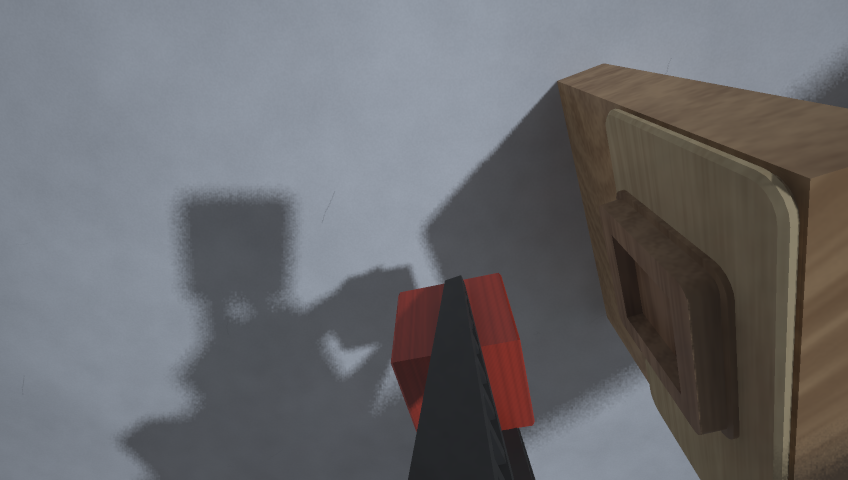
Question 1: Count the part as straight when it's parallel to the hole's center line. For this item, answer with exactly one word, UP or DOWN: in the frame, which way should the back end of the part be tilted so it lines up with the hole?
DOWN
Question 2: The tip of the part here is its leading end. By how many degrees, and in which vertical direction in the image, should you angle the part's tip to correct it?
5° up
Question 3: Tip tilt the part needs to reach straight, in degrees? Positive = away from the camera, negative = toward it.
-4°
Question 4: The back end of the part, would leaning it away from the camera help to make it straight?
Yes
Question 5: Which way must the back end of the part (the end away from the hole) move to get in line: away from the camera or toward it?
Away from the camera
